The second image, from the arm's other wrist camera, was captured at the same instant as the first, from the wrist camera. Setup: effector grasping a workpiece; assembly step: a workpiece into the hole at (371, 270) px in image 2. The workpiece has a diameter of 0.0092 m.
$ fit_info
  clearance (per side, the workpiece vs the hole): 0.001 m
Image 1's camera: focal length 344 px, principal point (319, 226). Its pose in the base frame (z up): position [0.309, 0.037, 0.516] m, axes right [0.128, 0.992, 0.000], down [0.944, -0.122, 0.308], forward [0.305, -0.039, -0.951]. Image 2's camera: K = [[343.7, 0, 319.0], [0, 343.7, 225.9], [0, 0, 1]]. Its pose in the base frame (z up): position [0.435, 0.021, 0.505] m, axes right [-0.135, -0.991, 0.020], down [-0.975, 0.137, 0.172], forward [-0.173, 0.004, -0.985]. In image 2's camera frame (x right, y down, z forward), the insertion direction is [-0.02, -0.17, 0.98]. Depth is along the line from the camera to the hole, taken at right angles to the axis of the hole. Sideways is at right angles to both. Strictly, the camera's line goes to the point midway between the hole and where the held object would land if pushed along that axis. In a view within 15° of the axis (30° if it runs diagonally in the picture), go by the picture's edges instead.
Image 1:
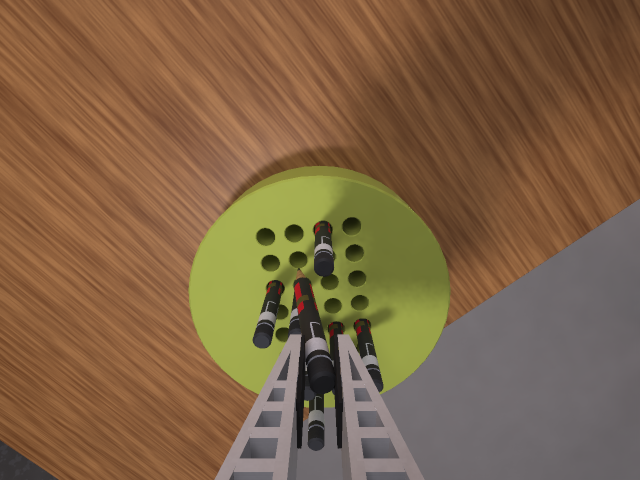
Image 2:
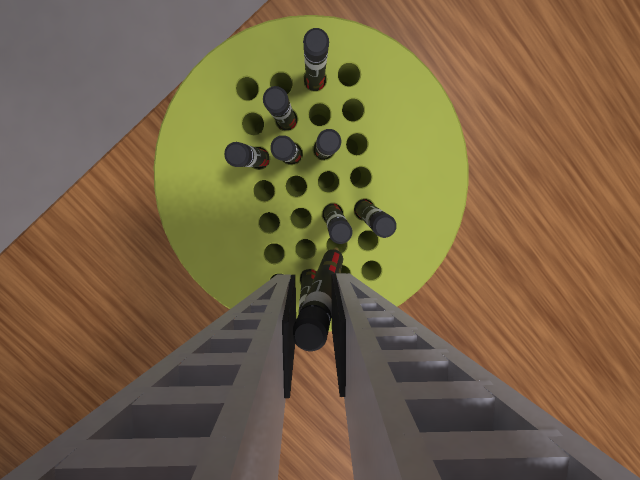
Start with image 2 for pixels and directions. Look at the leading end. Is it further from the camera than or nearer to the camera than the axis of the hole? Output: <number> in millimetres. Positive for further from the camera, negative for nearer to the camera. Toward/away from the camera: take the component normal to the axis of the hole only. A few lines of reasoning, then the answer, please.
Image 2: leading end at (336, 247), hole at (371, 270)
Image 1: leading end at (298, 268), hole at (265, 237)
Let g be the gap along the axis, d the offset away from image 2's camera, and s the offset to the right in image 2
s ≈ -11.8 mm
In image 2 it looks -18.6 mm out along the axis: 0.34 g + 0.94 d + 0.08 s = -18.6
In image 1 it looks 9.1 mm out along the axis: 0.37 g - 0.61 d + 0.7 s = 9.1
Solving: g = 10.0 mm, d = -22.4 mm
Answer: -22.4
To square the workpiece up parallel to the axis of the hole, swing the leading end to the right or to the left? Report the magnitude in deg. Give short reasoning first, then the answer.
Leading end at (336, 247)
50 mm back along its center line: (326, 280)
If it were straight, that would be at (346, 279)
The difference has a component of 18.4 px to the left
At about 2.68 px/mm, that's 18.4 / 2.68 = 6.9 mm
Its back end leans asin(6.9 / 50) = 8° that way, so its leading end points to the right
Answer: left, 8 degrees
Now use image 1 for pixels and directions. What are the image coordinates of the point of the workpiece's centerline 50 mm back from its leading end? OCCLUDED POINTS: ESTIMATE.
(308, 314)
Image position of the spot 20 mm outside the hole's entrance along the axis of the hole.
(260, 249)
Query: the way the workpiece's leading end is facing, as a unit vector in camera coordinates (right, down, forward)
[-0.15, -0.30, 0.94]
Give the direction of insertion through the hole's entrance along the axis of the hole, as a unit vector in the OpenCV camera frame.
[0.00, -0.31, 0.95]
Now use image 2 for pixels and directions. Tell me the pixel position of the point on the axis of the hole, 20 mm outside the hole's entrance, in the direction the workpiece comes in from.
(378, 282)
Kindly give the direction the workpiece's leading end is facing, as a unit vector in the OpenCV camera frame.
[0.13, -0.18, 0.98]
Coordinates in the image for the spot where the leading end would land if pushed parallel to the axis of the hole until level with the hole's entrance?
(335, 243)
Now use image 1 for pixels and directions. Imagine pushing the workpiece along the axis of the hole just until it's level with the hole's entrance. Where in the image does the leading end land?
(299, 261)
